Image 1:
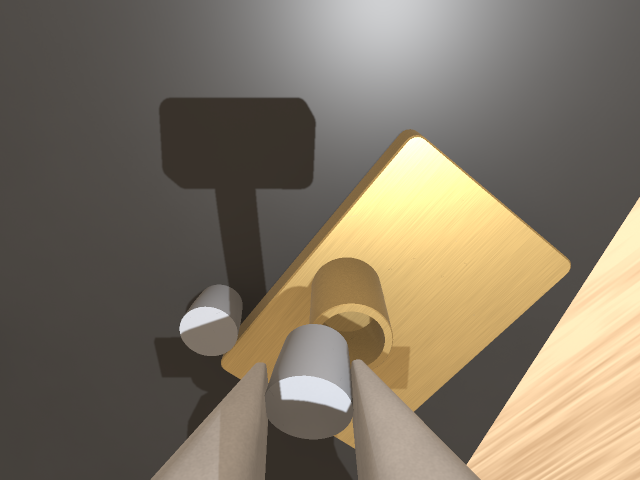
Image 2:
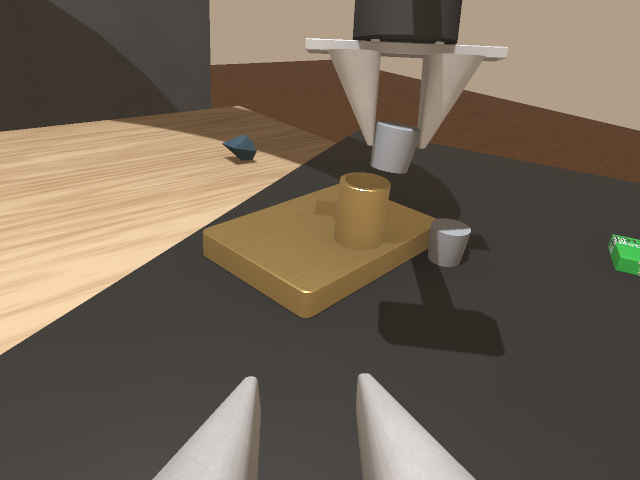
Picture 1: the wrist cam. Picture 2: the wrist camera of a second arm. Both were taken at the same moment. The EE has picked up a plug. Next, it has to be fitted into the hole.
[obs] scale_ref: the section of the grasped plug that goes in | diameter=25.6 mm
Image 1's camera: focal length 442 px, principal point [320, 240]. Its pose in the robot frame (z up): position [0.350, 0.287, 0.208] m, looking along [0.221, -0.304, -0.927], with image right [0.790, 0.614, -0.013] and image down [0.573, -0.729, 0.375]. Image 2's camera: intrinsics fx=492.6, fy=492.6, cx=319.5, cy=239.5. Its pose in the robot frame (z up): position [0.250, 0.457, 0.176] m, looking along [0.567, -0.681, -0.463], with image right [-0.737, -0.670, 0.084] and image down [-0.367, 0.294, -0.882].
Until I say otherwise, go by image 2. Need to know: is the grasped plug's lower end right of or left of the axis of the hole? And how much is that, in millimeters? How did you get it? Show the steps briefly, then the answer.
Leading end at [388, 168], hole at [365, 180]
Gap along the axis ≈ 11.6 mm
Pushed straight in, it lands at [385, 185]
Its miss has a component of 21.0 px right
Scale that way ≈ 1.6 px/mm
Offset = 21.0 / 1.6 = 13.1 mm
Answer: right, 13.1 mm

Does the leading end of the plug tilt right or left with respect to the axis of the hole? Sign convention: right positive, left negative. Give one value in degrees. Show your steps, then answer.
Leading end at [388, 168]
20 mm back along its center line: [395, 135]
If it were straight, that would be at [393, 135]
The difference has a component of 2.3 px right
At about 1.7 px/mm, that's 2.3 / 1.7 = 1.4 mm
Its rear end leans asin(1.4 / 20) = 4° that way, so its leading end points left
Answer: -4

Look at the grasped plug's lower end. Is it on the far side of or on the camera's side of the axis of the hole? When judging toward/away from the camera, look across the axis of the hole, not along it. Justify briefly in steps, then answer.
Image 2: leading end at [388, 168], hole at [365, 180]
Image 1: leading end at [316, 349], hole at [350, 341]
Let g be the gap along the axis, d the offset away from image 2's camera, and s the offset to the right in image 2
s ≈ 13.1 mm
In image 2 it looks 9.5 mm out along the axis: 0.94 g + 0.35 d - 0.01 s = 9.5
In image 1 it looks 2.0 mm out along the axis: 0.57 g + 0.81 d - 0.14 s = 2.0
Solving: g = 11.5 mm, d = -3.4 mm
Answer: camera's side

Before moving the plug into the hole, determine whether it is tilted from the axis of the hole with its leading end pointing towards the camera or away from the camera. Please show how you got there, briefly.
If it were straight, the plug would be seen about 72° from end-on
It's seen about 78° from end-on
Its rear end leans 78 - 72 = 6° away from the camera, so its leading end points towards the camera
Answer: towards
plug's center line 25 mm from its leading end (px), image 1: [308, 407]
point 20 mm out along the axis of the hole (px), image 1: [353, 376]
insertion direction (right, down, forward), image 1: [0.01, -0.38, 0.93]
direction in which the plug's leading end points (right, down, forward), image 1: [0.09, -0.47, 0.88]
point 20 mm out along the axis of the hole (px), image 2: [369, 150]
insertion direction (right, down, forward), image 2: [-0.08, 0.88, 0.46]
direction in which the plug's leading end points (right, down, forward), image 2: [-0.17, 0.92, 0.36]
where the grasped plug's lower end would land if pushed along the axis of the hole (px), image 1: [316, 330]
